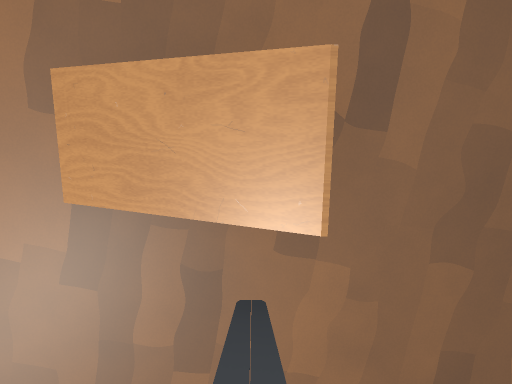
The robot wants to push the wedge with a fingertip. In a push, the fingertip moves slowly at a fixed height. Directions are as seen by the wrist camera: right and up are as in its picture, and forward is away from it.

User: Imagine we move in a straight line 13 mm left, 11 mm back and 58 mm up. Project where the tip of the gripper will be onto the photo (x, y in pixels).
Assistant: (211, 144)

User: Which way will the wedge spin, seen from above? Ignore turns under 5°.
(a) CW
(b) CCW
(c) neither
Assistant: c
